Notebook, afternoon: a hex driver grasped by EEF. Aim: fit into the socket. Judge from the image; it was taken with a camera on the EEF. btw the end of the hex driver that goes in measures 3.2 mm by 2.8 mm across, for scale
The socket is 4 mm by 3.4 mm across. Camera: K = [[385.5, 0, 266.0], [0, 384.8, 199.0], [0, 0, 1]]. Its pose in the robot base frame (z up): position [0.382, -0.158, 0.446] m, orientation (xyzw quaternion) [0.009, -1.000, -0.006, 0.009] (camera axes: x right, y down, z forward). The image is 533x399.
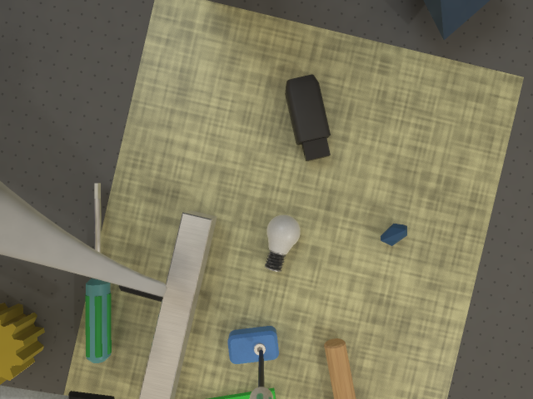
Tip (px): (261, 351)
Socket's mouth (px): (259, 349)
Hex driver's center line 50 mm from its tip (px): (261, 393)
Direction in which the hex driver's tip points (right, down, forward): [-0.02, -0.01, 1.00]
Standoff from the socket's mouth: 5.9 mm
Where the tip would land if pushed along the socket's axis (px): (261, 348)

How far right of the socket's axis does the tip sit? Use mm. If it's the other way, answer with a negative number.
0.8

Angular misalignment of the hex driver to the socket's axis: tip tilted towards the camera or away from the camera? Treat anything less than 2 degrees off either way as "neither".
neither

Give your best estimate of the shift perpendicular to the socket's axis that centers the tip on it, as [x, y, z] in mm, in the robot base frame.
[0.8, 0.9, 0.0]

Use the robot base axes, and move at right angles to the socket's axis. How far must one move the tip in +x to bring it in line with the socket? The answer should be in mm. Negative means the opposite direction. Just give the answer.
0.8

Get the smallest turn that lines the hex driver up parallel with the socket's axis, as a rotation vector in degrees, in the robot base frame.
[0, 0, 0]

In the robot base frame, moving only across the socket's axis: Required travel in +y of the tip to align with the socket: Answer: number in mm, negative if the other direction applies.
0.9

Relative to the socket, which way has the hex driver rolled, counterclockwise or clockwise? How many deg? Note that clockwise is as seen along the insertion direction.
Unclear from this view: probably between 35 degrees clockwise and 12 degrees counterclockwise. A closer look or another angle would help.

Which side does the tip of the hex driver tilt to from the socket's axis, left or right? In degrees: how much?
0 degrees

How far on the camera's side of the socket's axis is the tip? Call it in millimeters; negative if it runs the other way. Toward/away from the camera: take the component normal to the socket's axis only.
0.9
